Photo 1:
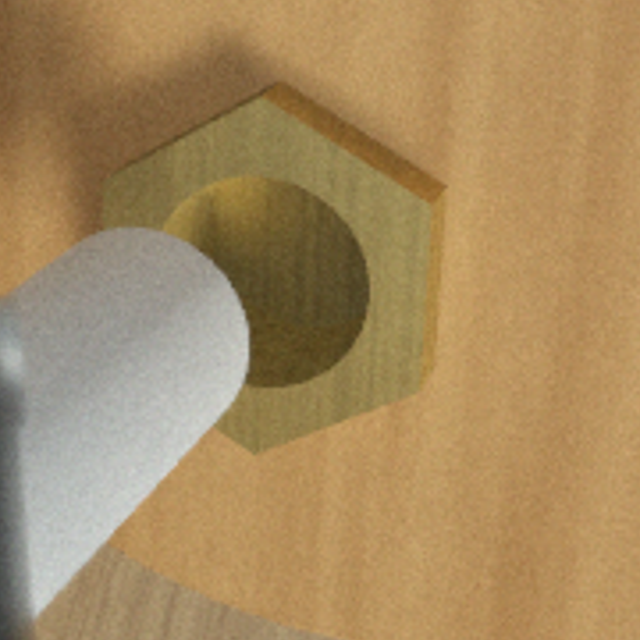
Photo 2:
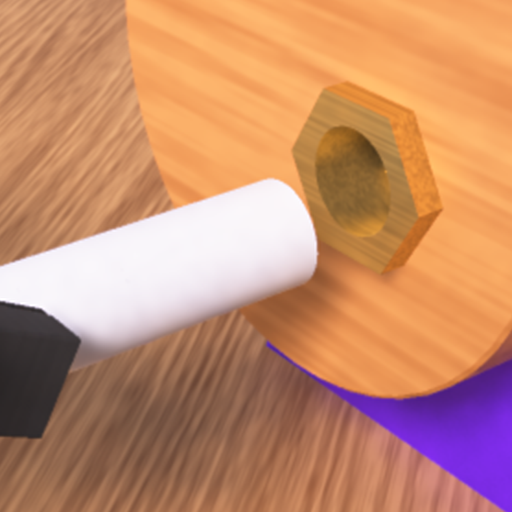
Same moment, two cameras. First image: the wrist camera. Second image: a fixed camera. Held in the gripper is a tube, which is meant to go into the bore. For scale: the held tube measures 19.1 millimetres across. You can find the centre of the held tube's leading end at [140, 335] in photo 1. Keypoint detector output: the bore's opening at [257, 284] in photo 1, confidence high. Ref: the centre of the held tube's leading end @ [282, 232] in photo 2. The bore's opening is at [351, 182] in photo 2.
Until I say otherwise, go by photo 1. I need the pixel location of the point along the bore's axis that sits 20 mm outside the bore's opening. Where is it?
[182, 367]
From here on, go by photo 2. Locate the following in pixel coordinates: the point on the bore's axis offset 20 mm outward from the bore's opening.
[260, 212]
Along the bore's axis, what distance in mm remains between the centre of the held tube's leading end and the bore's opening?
15.0 mm
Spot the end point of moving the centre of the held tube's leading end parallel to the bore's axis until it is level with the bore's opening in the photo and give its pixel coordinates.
[349, 209]
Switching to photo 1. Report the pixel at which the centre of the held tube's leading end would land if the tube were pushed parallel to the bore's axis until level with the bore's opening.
[199, 276]
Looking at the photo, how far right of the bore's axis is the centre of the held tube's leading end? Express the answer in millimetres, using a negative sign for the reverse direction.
-5.5
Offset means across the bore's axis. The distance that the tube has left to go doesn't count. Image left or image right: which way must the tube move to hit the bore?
Image right
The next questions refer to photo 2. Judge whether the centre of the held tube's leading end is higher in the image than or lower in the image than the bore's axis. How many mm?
Lower, 4.5 mm
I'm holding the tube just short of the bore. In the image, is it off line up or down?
down
